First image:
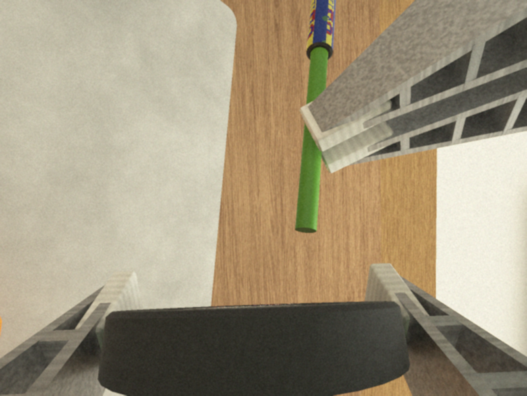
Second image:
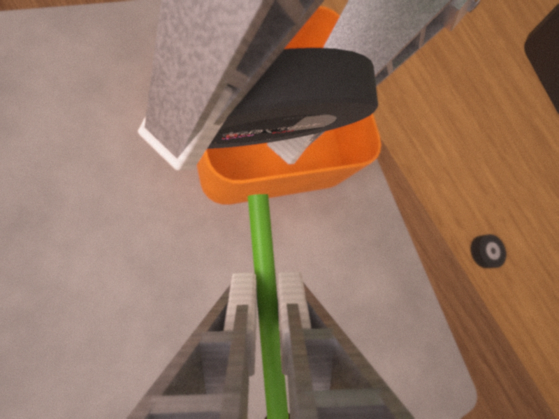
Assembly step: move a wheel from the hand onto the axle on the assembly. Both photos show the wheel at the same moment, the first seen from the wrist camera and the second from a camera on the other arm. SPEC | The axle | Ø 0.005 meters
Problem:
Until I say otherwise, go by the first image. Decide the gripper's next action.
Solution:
Tilt the wheel's tail end 9 deg left, pivoting on its leading end. Shift the wheel 9.3 mm right and 1.5 mm farther from the camera. Then slide it straight on.
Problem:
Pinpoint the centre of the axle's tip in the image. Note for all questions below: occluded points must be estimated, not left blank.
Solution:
(305, 230)
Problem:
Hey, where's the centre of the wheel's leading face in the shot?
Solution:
(255, 305)
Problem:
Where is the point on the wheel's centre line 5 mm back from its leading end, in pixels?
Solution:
(255, 331)
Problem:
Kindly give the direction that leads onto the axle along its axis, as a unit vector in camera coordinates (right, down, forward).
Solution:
[0.12, -0.94, 0.33]
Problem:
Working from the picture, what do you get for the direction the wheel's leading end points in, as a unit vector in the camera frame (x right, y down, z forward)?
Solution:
[-0.03, -0.94, 0.33]
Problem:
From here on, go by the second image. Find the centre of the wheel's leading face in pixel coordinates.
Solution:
(270, 131)
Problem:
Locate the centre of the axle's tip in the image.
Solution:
(257, 195)
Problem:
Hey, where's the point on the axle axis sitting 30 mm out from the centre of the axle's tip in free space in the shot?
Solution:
(246, 72)
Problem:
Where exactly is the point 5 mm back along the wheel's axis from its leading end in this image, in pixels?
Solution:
(267, 112)
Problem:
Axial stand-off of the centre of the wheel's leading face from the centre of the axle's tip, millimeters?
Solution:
17.6 mm
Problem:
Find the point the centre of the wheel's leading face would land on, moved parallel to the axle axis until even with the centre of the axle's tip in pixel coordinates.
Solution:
(276, 196)
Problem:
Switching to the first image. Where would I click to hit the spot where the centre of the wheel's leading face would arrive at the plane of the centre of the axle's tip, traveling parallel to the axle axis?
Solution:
(265, 224)
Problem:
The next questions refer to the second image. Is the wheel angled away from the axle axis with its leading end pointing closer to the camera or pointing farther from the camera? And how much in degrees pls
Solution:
8 deg farther
